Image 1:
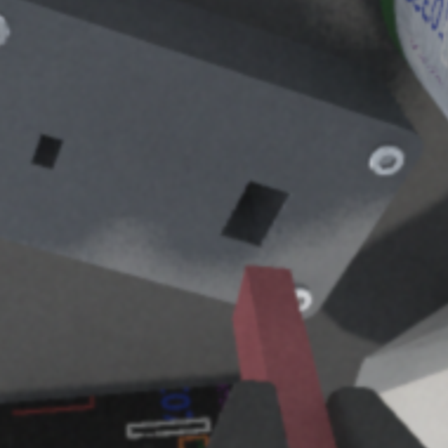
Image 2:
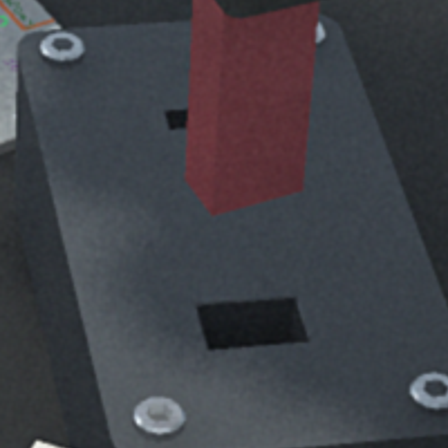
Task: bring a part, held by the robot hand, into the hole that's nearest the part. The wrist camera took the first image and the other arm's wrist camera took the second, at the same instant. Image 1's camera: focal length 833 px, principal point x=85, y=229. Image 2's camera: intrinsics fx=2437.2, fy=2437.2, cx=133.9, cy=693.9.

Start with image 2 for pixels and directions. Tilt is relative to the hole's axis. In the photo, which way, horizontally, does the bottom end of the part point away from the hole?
Right
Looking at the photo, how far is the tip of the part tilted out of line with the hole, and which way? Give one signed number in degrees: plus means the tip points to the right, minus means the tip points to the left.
2°
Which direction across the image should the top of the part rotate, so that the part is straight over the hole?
Right
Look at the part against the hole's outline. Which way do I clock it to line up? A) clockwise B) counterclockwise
A
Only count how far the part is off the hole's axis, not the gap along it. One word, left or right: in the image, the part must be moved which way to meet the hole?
right
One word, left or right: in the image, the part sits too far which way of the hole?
left
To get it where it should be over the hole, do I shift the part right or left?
right
